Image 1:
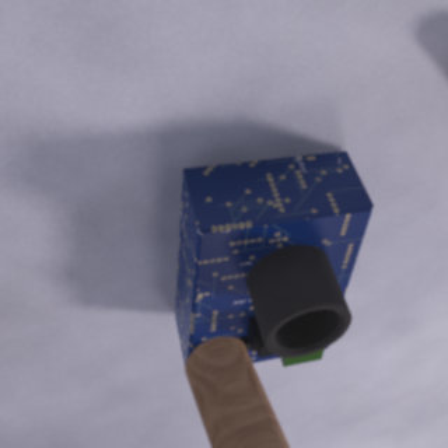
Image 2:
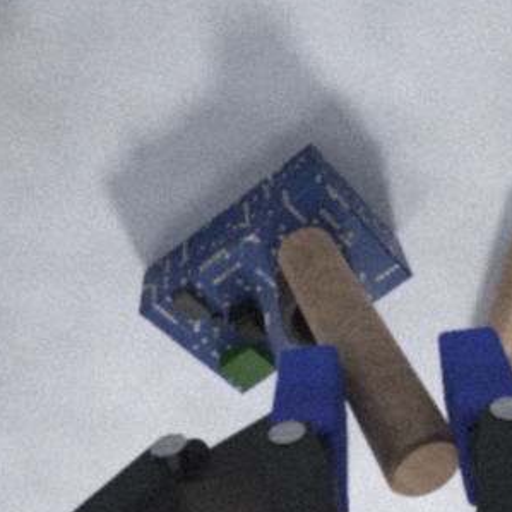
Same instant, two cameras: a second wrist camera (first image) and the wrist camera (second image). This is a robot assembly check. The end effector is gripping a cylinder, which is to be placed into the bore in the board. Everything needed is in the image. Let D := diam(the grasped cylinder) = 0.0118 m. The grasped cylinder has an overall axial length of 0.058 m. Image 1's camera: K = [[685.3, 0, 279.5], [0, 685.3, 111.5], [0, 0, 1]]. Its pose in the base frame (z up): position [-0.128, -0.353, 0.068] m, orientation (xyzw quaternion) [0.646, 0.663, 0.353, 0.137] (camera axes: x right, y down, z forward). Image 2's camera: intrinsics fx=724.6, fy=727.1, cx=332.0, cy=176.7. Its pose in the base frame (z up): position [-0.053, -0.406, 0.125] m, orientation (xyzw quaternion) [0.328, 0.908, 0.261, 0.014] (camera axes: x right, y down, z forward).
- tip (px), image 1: (214, 356)
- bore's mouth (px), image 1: (308, 332)
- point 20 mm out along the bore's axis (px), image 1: (340, 423)
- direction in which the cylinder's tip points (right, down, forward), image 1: [-0.39, -0.50, 0.77]
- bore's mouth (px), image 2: (323, 320)
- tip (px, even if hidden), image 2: (304, 250)
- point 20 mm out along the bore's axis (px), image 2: (336, 382)
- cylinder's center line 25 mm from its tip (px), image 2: (346, 325)
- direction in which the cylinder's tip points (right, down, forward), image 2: [-0.33, -0.44, 0.83]
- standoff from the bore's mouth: 7.9 mm
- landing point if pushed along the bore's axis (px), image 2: (300, 229)
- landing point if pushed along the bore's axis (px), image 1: (205, 320)
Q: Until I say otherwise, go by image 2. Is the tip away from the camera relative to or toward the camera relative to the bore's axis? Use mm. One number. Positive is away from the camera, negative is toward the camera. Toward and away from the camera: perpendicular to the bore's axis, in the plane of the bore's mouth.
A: -26.0
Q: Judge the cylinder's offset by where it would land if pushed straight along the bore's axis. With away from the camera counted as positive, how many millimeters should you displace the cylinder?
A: 26.0 mm
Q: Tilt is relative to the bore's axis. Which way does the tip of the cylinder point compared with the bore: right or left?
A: Left
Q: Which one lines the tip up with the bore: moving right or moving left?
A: right
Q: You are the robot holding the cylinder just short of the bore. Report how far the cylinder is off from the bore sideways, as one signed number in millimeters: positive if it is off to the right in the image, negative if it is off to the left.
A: -1.0 mm
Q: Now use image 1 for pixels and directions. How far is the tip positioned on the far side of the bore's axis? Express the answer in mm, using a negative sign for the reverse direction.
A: -17.4
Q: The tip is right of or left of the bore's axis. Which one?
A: left
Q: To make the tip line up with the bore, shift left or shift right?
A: right
